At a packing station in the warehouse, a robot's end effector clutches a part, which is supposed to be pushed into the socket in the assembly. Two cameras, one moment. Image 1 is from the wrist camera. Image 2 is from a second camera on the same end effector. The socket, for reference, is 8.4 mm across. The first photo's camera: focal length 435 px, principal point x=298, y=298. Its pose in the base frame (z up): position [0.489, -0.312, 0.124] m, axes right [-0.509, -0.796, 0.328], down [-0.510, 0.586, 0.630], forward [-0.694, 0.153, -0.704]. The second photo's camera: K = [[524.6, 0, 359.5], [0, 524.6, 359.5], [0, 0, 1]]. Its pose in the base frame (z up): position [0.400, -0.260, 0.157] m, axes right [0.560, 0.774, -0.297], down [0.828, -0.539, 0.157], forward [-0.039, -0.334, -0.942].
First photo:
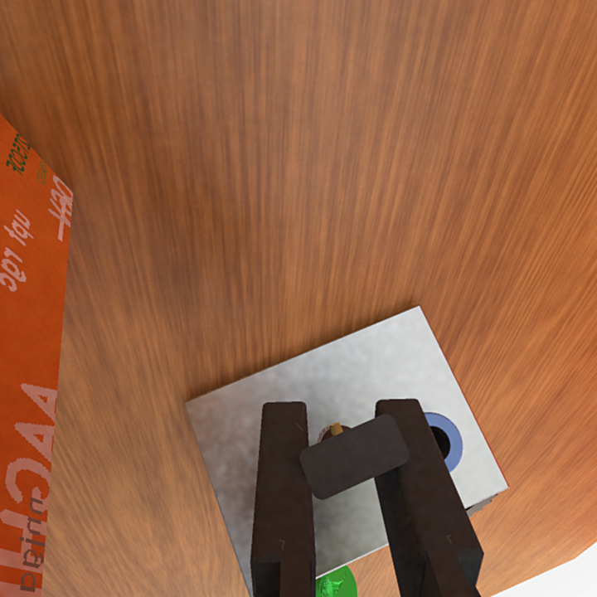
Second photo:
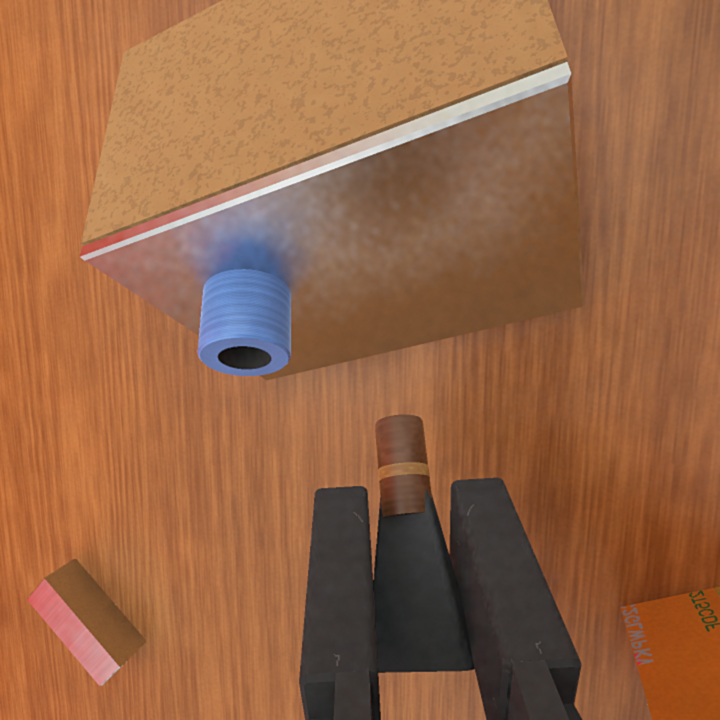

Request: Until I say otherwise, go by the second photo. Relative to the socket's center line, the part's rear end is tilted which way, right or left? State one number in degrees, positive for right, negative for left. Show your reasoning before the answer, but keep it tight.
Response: Tip at x=398, y=421
30 mm back along its center line: x=420, y=645
If it were straight, that would be at x=418, y=645
The difference has a component of 2.9 px right
At about 7.74 px/mm, that's 2.9 / 7.74 = 0.4 mm
Its rear end leans asin(0.4 / 30) = 1° that way, so its tip points left
=> +1
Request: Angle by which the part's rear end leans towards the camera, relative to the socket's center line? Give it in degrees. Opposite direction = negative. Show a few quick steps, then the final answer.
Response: Tip at x=398, y=421
30 mm back along its center line: x=420, y=645
If it were straight, that would be at x=418, y=645
The difference has a component of 1.1 px away from the camera
At about 1.32 px/mm, that's 1.1 / 1.32 = 0.8 mm
Its rear end leans asin(0.8 / 30) = 2° that way, so its tip points towards the camera
=> -2
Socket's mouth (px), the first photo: x=432, y=444
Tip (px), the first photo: x=334, y=442
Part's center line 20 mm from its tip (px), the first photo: x=344, y=449
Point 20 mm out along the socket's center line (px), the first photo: x=465, y=453
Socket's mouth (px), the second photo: x=244, y=358
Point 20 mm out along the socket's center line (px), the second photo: x=238, y=484
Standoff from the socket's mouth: 11.5 mm
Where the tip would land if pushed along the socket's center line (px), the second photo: x=392, y=354
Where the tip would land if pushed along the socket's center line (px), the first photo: x=330, y=438
